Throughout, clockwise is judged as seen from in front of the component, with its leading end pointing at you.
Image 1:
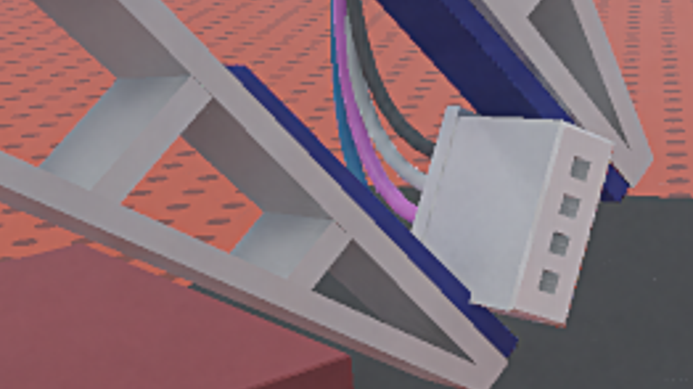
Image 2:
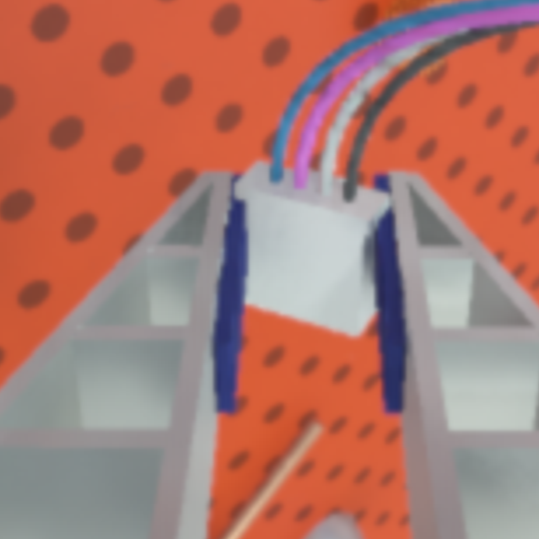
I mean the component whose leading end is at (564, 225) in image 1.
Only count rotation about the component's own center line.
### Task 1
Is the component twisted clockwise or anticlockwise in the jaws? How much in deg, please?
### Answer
Anticlockwise, 25°
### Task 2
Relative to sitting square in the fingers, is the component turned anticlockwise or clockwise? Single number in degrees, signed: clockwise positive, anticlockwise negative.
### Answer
-25
